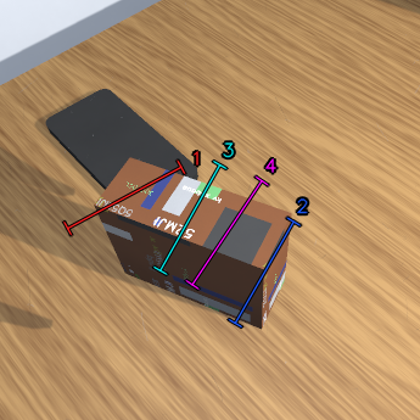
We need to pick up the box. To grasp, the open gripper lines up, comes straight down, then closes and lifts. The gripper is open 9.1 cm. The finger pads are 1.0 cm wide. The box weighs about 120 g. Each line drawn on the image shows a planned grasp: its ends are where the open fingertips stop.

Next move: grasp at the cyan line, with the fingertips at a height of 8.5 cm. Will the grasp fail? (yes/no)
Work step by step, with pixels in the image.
Open fingertips: (160, 270) and (219, 164)
Way in: clear.
The fingers overlap it by 0.5 cm from their tips.
Width at the pads: 4.5 cm
Once gripped, the pads press on it head-on.
Weight: about 120 g
Center of mass: (198, 246), 0.2 cm horizontally from the middle of where it's gripped
The pads can hold that.
Answer: no
